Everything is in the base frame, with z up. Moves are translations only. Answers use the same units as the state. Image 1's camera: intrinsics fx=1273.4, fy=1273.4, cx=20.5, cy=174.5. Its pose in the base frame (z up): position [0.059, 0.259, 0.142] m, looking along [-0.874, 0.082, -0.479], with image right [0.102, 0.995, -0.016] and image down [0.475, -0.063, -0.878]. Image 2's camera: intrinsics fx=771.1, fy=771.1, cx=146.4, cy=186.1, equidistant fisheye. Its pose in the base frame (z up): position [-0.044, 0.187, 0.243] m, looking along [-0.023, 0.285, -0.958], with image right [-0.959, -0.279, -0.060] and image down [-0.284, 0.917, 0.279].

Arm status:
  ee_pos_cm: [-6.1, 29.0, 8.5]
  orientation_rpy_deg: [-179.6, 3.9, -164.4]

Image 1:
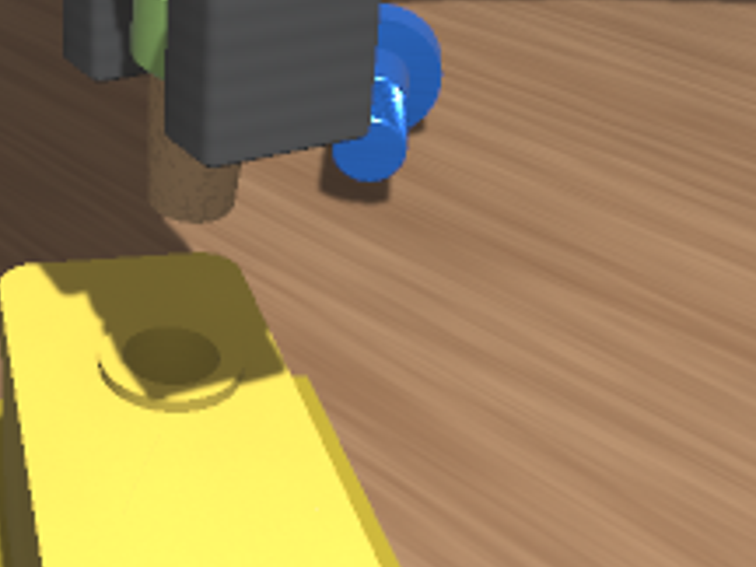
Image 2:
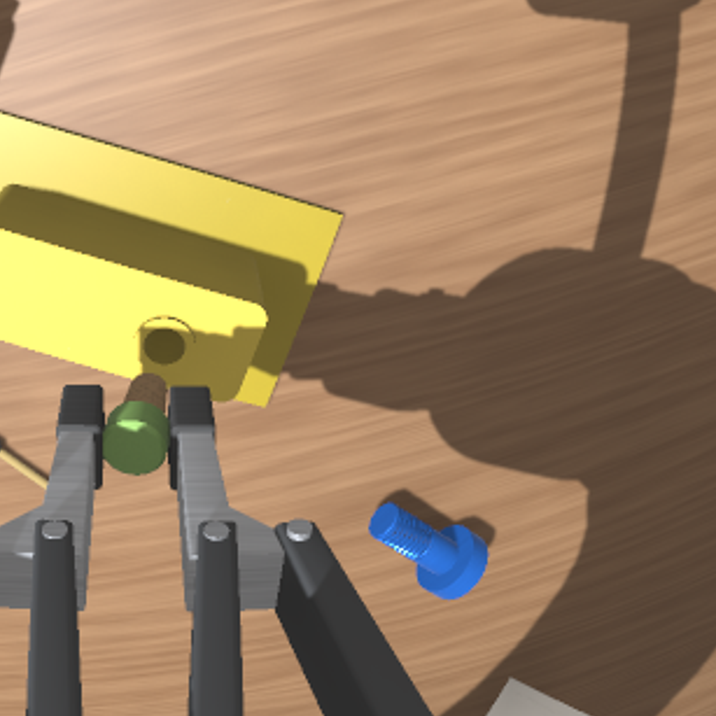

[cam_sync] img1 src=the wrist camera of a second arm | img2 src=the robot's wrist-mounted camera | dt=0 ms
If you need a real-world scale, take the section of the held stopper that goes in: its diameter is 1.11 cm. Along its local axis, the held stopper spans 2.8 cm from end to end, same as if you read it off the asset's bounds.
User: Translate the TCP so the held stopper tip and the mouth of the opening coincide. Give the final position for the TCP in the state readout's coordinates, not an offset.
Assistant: [-6.4, 28.9, 6.1]
